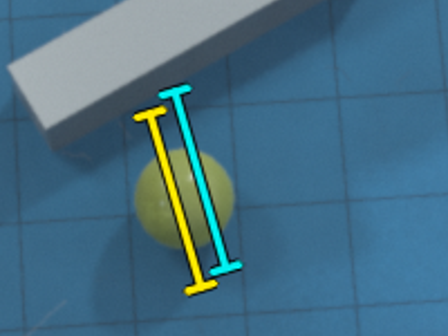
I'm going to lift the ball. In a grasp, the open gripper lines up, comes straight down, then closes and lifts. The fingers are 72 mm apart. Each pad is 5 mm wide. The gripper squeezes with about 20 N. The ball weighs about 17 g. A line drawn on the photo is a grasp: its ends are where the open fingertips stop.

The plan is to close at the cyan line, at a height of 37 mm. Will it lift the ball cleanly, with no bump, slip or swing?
No
